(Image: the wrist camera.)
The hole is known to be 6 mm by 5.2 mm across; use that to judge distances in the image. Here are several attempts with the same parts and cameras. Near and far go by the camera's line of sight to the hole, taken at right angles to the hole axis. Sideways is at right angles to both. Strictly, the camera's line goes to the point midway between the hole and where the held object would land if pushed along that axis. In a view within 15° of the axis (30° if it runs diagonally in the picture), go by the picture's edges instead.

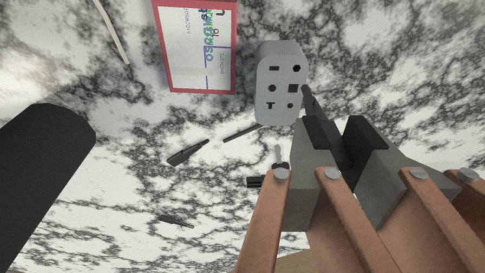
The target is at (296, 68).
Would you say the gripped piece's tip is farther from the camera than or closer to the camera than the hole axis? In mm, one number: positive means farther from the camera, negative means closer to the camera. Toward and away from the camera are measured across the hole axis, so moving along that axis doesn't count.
0.0
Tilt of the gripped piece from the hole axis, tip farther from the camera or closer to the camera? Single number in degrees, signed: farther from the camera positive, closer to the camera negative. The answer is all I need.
0
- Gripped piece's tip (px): (304, 86)
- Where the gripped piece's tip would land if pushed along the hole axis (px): (296, 68)

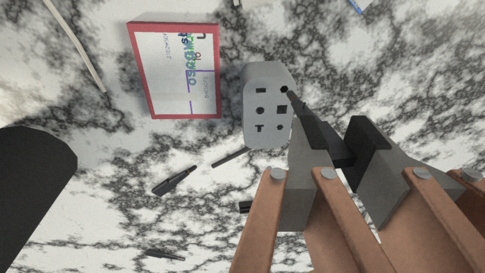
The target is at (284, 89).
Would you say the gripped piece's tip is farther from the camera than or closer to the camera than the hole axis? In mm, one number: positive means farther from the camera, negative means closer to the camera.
-2.5
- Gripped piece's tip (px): (289, 92)
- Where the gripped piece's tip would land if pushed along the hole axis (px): (285, 85)

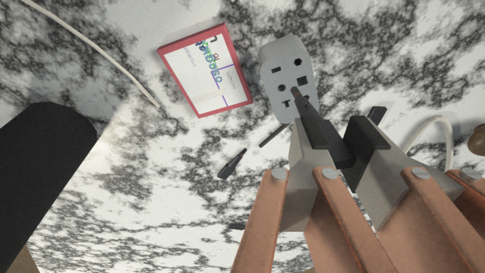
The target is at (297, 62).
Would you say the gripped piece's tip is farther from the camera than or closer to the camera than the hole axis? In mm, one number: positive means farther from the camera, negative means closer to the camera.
0.7
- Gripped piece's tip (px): (293, 88)
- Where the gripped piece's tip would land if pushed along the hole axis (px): (286, 68)

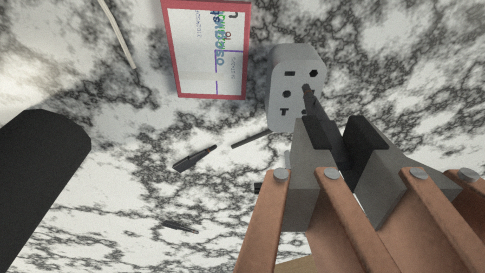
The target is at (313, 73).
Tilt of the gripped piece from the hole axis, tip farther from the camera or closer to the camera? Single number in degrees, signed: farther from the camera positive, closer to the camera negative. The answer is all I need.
0
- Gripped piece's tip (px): (305, 85)
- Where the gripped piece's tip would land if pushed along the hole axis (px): (300, 74)

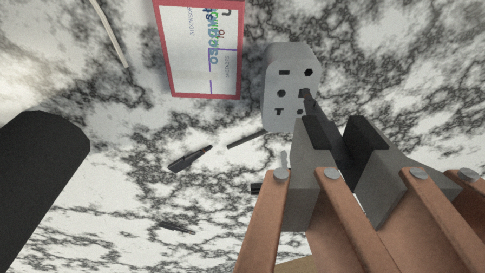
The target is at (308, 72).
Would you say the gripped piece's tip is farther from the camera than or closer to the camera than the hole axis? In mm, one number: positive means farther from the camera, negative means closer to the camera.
2.5
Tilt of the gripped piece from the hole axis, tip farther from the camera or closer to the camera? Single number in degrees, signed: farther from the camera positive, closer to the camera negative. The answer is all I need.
3
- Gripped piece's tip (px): (304, 90)
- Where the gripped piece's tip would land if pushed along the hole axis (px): (300, 79)

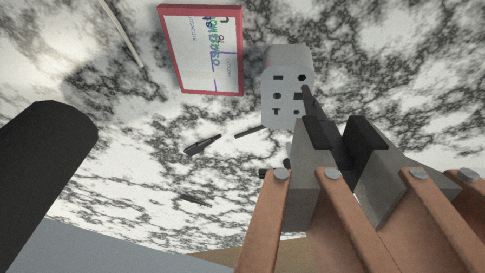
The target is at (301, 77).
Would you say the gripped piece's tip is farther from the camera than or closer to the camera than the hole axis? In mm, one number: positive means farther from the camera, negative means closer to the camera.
-4.2
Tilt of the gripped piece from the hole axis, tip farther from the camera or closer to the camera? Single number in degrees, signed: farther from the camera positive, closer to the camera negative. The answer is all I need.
5
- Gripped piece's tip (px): (304, 86)
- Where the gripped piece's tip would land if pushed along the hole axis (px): (302, 72)
